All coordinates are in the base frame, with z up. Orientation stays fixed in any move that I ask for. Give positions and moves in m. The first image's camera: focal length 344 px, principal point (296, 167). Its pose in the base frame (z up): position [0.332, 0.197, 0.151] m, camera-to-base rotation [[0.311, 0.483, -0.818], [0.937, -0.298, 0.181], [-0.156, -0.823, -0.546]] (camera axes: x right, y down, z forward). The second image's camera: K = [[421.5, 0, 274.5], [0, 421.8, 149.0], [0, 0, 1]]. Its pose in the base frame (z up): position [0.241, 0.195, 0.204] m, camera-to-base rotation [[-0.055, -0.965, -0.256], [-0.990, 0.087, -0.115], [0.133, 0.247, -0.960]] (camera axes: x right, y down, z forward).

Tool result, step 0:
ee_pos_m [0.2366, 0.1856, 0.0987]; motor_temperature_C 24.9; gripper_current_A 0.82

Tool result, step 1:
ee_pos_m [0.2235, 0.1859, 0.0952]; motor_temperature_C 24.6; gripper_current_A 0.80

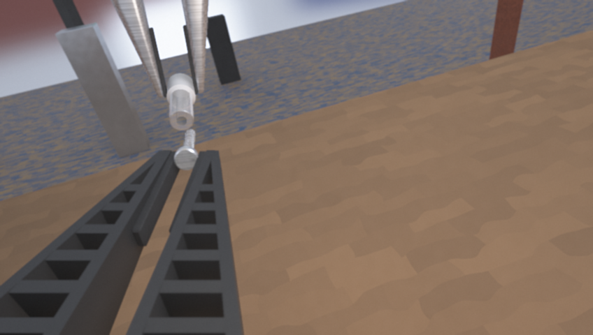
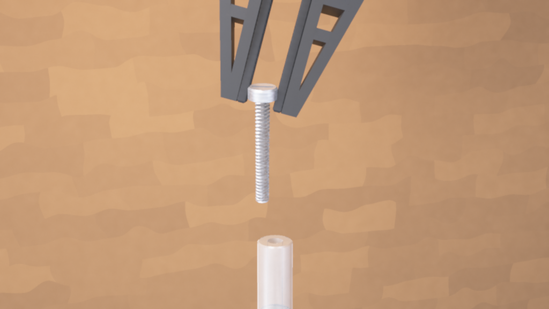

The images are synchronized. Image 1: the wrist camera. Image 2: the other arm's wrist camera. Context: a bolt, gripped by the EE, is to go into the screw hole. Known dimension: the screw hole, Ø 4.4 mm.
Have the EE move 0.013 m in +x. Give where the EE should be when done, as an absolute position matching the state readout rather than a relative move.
[0.2365, 0.1859, 0.0952]
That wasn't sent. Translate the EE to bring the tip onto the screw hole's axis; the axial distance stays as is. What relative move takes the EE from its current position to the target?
[-0.0002, -0.0036, 0.0004]
